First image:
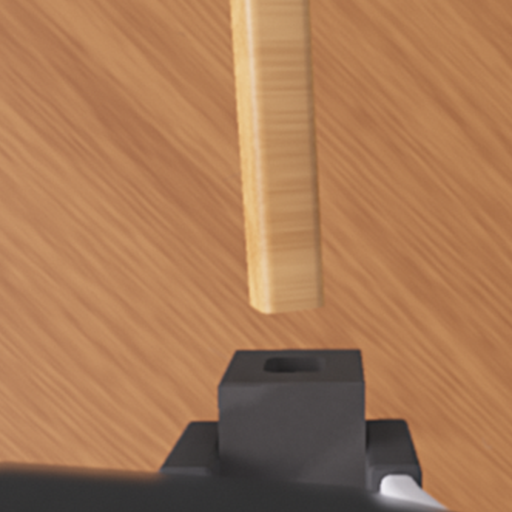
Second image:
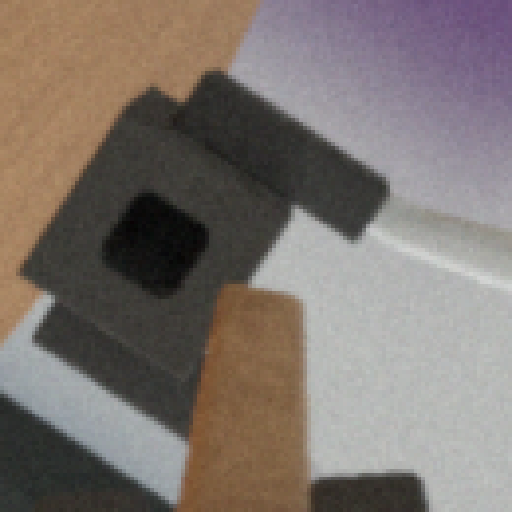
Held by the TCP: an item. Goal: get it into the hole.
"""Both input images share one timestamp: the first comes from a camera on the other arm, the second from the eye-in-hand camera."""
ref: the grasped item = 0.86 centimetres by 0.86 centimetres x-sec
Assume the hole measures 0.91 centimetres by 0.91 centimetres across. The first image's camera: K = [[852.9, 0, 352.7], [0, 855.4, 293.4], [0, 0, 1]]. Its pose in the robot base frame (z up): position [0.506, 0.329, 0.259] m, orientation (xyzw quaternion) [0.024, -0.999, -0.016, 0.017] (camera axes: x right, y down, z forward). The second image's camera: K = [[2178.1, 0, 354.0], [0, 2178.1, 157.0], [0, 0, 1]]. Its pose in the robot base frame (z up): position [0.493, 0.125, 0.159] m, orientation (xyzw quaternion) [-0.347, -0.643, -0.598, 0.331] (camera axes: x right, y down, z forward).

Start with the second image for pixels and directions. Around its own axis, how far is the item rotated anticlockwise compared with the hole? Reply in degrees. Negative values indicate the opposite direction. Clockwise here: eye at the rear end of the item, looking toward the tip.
20.1

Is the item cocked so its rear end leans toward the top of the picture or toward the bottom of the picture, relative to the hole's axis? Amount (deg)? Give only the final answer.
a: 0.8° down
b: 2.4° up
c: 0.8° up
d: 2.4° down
d

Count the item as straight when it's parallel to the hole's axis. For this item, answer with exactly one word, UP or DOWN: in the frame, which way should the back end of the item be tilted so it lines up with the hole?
UP

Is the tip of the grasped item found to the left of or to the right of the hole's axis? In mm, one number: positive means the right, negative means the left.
10.3

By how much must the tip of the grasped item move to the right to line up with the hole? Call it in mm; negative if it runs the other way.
-10.3

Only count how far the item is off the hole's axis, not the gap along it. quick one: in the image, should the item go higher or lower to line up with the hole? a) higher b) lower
a
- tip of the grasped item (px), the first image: (287, 304)
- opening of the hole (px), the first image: (294, 364)
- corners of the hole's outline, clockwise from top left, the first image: (266, 357), (325, 356), (324, 372), (261, 372)
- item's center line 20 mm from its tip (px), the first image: (278, 151)
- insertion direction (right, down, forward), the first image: [0.00, 0.99, 0.17]
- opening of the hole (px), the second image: (154, 245)
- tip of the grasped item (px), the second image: (255, 331)
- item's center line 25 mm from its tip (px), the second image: (250, 390)
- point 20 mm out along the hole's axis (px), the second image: (142, 271)
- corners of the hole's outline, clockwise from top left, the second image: (141, 183), (216, 232), (168, 306), (92, 258)
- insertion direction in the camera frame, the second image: [-0.03, -0.08, 1.00]
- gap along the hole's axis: 11.4 mm
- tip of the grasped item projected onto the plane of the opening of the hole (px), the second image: (257, 313)
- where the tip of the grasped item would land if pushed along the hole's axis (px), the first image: (288, 387)

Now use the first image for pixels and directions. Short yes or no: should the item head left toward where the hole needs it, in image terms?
No

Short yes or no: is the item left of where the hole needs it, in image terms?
Yes
